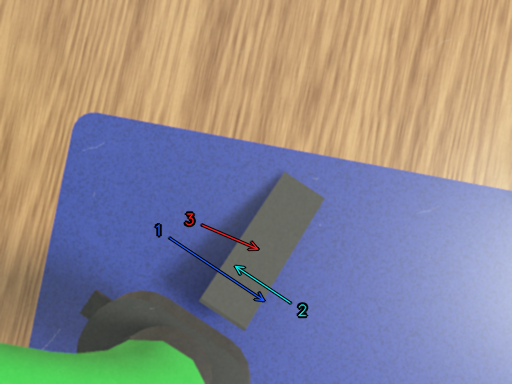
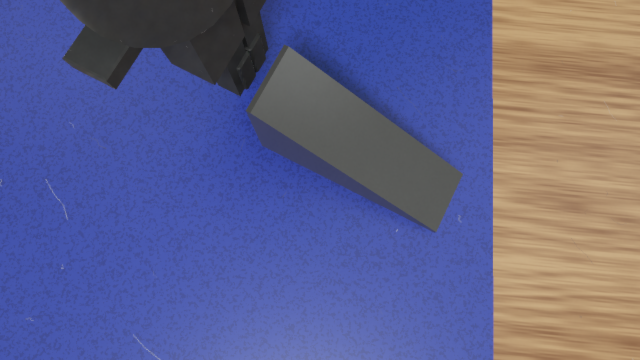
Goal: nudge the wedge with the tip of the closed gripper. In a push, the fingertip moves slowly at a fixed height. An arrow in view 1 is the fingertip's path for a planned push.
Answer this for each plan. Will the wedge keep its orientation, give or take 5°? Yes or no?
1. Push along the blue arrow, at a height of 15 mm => No
